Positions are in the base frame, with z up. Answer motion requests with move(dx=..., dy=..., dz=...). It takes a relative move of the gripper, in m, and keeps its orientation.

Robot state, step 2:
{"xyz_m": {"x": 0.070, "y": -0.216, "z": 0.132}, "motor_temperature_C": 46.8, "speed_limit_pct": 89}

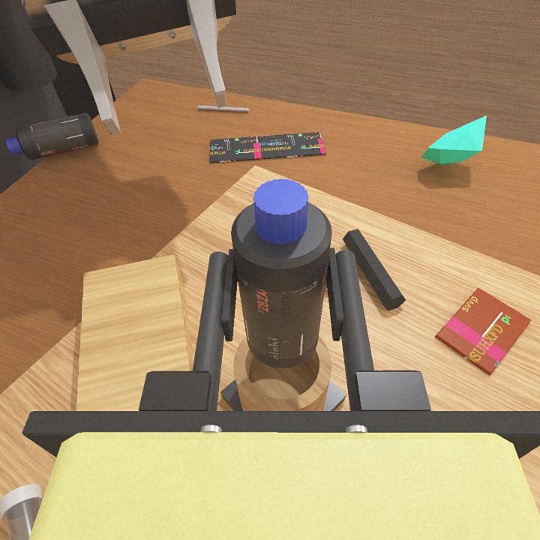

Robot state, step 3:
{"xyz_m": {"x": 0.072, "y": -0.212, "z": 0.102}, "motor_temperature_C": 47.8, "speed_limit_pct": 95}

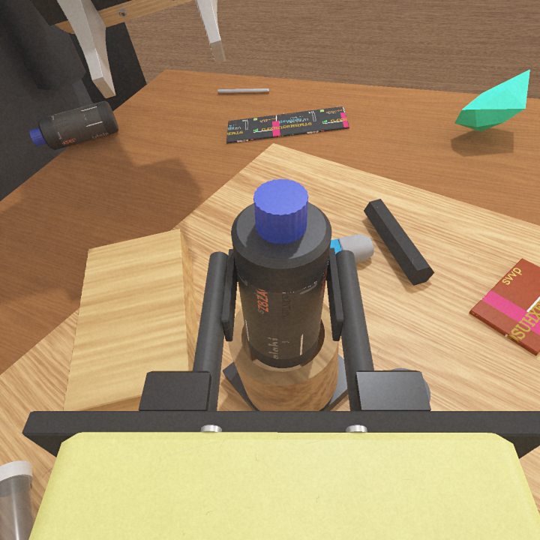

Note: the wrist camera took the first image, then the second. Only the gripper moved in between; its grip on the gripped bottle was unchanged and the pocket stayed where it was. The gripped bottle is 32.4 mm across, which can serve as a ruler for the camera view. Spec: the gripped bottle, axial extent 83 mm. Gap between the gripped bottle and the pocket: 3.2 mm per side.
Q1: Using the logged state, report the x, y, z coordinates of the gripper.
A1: {"x": 0.072, "y": -0.212, "z": 0.102}
